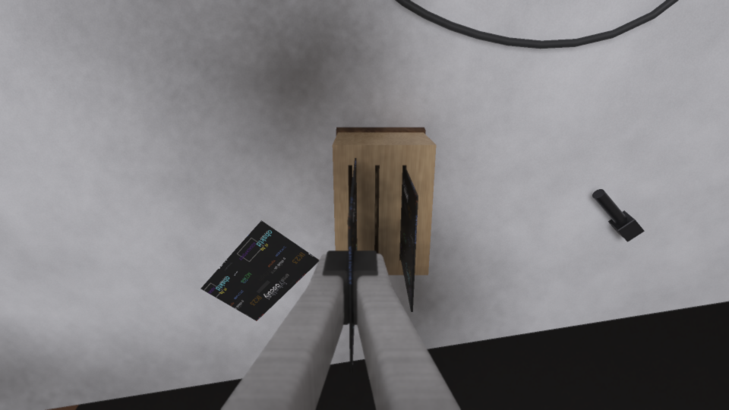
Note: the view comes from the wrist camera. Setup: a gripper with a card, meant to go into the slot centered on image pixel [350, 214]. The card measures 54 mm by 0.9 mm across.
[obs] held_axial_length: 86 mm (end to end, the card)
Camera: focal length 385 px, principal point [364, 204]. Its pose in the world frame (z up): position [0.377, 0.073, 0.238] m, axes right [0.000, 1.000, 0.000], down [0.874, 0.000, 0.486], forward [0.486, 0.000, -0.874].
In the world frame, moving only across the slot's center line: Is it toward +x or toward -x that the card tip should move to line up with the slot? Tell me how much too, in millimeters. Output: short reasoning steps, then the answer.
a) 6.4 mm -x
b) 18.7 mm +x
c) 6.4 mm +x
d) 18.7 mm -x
Move to the right ≈ -2.5 mm, along [0.08, 1.00, 0.02]
Move away from the viewer ≈ 6.7 mm, along [0.98, -0.08, 0.18]
x: -2.5 × 0.08 + 6.7 × 0.98 = 6.4 mm
So: c
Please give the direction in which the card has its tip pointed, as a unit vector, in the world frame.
[0.18, 0.00, -0.98]
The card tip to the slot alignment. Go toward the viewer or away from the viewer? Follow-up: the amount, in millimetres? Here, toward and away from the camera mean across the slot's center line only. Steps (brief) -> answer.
Tip at [356, 209], slot at [350, 214]
Gap along the axis ≈ 9.0 mm
Pushed straight in, it lands at [356, 203]
Its miss has a component of 11.6 px toward the viewer
Scale that way ≈ 1.73 px/mm
Offset = 11.6 / 1.73 = 6.7 mm
So: 6.7 mm away
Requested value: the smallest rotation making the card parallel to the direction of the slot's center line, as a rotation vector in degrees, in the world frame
[0, 0, 0]
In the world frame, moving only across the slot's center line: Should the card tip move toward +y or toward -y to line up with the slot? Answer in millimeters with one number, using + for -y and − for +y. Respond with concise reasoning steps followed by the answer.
Move to the right ≈ -2.5 mm, along [0.08, 1.00, 0.02]
Move away from the viewer ≈ 6.7 mm, along [0.98, -0.08, 0.18]
y: -2.5 × 1.0 + 6.7 × -0.08 = -3.0 mm
So: 3.0
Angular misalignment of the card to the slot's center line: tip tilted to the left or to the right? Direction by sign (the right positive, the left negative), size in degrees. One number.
0
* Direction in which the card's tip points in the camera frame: [0.00, -0.32, 0.95]
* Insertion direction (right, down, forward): [0.00, -0.32, 0.95]
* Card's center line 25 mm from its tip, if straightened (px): [354, 227]
